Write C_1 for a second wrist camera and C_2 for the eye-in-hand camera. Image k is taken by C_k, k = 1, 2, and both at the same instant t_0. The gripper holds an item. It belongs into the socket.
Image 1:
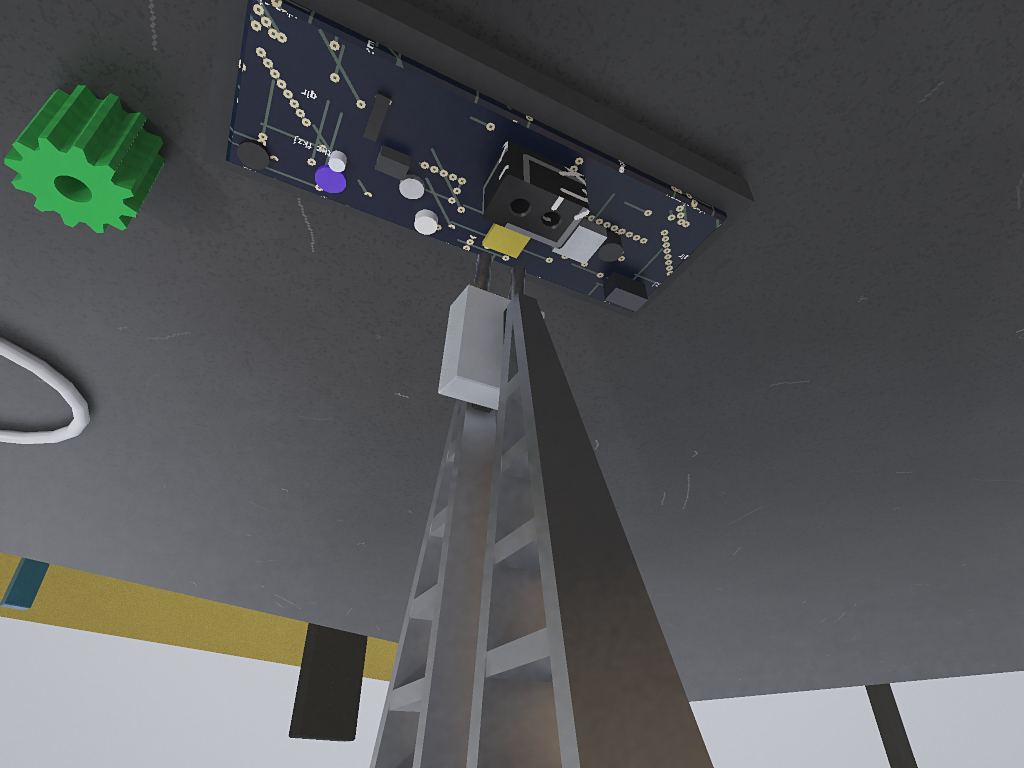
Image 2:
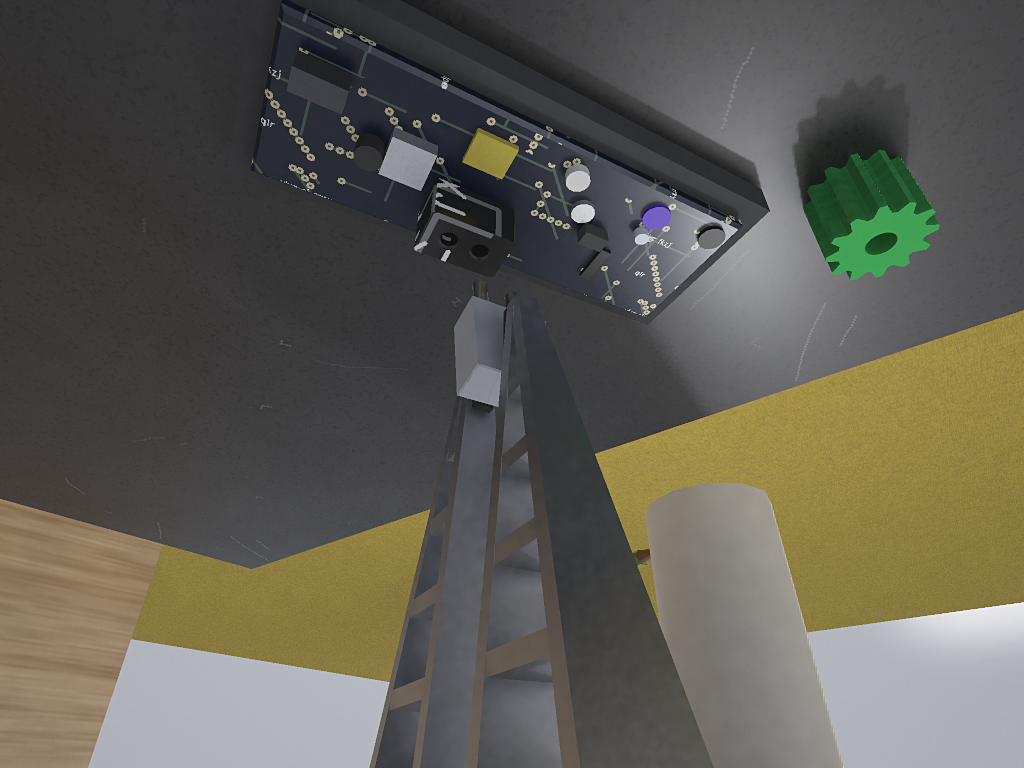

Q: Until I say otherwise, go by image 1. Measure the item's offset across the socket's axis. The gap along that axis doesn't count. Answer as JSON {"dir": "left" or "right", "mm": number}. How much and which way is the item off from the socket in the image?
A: {"dir": "left", "mm": 7.6}
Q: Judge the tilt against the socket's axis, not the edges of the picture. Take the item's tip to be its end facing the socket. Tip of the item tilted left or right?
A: Right
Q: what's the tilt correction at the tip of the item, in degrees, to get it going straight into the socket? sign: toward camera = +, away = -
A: -9.0°
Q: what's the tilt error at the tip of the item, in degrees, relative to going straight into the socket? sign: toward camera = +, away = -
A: +9.0°
